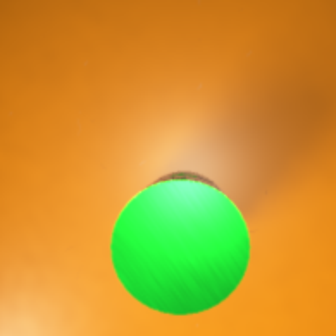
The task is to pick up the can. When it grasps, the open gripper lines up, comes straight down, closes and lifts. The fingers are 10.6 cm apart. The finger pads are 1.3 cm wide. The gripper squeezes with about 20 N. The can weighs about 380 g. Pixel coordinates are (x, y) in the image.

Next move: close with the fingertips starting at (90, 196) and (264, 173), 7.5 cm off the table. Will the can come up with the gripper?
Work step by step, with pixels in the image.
Way in: clear.
The fingers overlap it by 3.5 cm from their tips.
They meet a corner or a slope.
That's too steep for friction to hold.
Answer: No.
